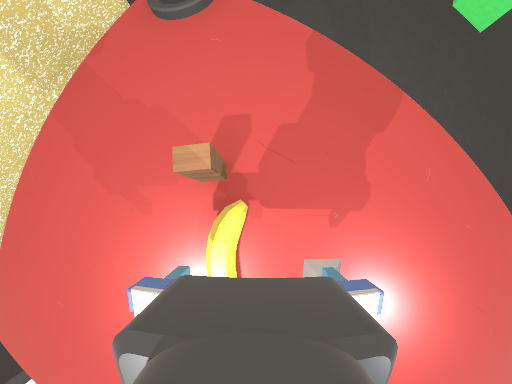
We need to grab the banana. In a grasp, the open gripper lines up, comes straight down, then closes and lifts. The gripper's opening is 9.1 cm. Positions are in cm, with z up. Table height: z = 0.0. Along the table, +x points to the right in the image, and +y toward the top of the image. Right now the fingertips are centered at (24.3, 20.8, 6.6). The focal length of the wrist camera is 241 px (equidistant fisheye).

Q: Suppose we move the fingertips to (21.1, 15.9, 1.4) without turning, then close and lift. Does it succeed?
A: No.
